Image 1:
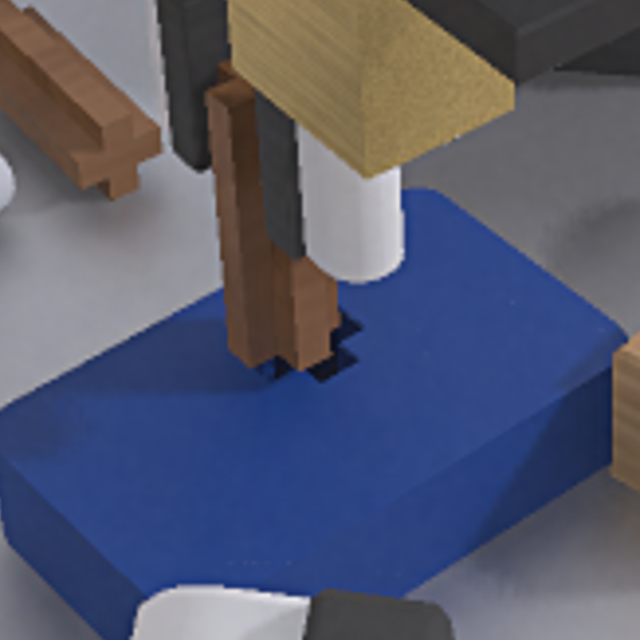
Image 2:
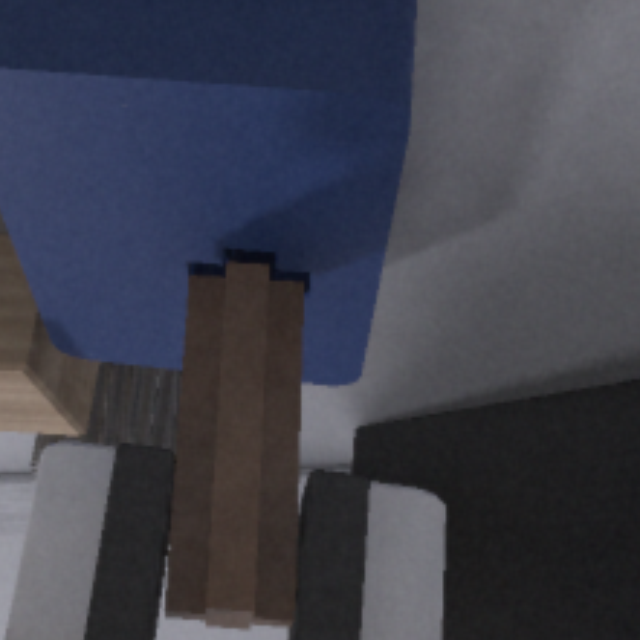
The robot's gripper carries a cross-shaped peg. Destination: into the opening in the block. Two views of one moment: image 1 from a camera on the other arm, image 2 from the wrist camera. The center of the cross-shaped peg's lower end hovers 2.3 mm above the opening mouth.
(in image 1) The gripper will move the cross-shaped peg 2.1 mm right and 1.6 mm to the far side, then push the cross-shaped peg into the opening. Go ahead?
Not yet. Tilt the cross-shaped peg's rear end 5° to the near side, pivoting on its tip. Roll it 3° counterclockwise, as seen from its rear end. Then make that move, and guide it straight in.
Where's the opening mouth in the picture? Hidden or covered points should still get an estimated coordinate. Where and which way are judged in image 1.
[303, 341]
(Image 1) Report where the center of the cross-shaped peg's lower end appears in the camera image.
[284, 338]
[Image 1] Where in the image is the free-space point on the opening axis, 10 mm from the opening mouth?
[298, 274]
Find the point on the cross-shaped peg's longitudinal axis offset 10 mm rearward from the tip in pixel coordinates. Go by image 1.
[279, 265]
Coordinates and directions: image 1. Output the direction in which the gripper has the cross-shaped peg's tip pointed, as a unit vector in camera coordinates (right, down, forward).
[0.02, 0.84, 0.54]
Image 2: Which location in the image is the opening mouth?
[249, 279]
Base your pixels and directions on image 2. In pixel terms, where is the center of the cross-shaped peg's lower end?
[245, 286]
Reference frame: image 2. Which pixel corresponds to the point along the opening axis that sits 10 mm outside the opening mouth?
[239, 363]
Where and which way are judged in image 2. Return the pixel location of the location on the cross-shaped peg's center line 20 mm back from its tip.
[236, 470]
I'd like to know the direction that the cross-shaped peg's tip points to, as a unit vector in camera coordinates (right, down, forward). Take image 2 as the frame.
[0.09, -0.90, 0.43]
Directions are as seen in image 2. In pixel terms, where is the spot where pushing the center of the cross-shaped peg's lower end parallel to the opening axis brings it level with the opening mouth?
[248, 268]
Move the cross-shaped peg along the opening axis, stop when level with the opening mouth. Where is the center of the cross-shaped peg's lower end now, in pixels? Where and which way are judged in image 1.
[285, 353]
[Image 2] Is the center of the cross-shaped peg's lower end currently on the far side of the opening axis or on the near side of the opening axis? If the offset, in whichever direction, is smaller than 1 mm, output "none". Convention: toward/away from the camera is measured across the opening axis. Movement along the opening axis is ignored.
Near side
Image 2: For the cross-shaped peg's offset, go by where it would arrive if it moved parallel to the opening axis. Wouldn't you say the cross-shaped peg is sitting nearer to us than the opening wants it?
Yes
